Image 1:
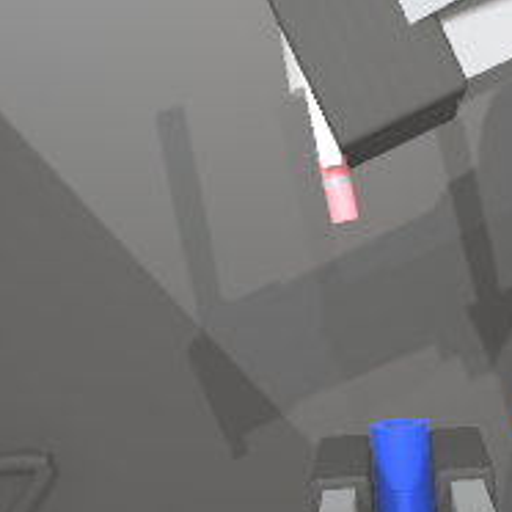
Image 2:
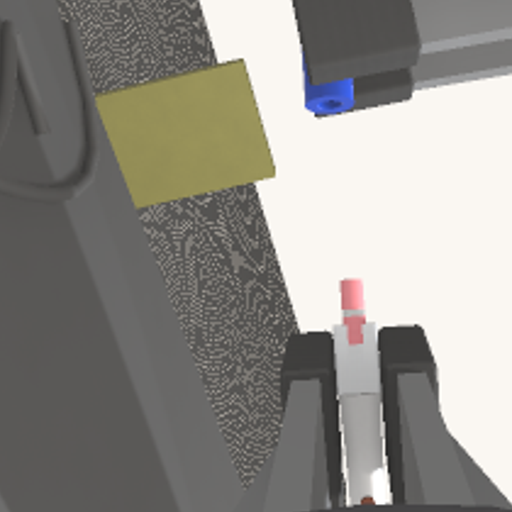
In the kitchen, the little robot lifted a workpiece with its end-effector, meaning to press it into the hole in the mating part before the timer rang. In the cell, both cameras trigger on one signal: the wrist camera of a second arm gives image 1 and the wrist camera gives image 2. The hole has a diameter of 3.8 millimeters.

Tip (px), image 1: [345, 221]
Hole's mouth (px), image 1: [398, 423]
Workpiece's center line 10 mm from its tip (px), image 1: [329, 147]
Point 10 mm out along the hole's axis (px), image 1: [392, 351]
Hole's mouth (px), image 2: [329, 105]
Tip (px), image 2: [351, 279]
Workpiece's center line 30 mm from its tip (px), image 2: [365, 468]
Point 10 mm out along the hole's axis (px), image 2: [333, 164]
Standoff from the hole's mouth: 28.0 mm
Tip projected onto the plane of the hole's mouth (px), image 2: [338, 114]
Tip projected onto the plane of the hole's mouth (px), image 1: [361, 427]
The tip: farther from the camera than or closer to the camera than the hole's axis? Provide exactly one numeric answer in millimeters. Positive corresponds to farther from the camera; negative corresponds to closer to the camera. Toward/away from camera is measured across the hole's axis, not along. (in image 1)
-1.2
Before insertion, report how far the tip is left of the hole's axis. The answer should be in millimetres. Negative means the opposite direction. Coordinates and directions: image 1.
5.0
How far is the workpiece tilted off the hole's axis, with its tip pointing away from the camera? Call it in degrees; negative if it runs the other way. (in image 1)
0
